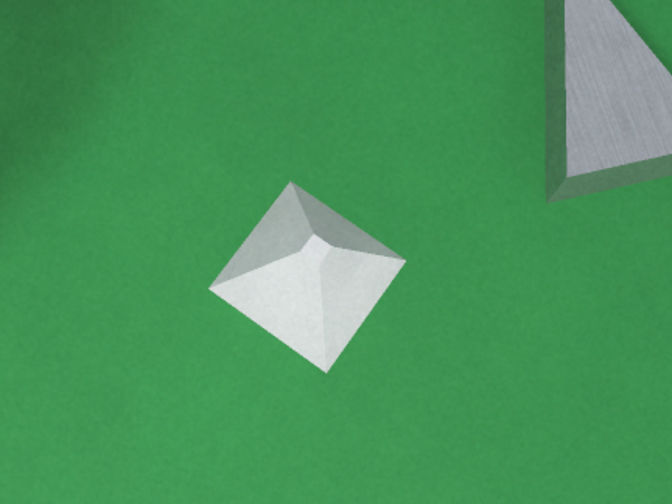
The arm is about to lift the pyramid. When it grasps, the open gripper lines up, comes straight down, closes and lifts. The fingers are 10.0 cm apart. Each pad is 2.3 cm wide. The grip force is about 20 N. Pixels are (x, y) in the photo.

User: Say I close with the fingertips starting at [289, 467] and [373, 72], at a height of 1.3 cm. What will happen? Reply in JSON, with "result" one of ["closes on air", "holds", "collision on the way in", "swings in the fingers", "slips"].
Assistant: {"result": "slips"}
